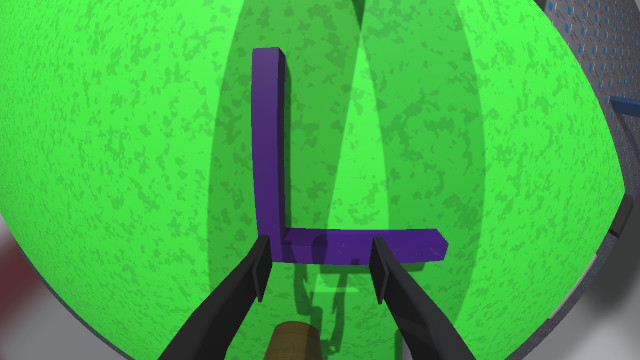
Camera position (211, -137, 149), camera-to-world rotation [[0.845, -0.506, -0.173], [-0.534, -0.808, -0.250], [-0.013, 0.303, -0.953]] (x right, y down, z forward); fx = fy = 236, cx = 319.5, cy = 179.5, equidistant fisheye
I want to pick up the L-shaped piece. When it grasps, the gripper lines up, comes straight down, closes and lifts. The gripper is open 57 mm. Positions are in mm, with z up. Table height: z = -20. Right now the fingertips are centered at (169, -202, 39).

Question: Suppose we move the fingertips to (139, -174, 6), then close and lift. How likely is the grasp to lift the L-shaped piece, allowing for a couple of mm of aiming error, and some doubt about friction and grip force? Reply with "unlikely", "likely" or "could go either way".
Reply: could go either way

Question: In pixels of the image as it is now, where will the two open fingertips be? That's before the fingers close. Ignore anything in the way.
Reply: (225, 211) and (304, 214)
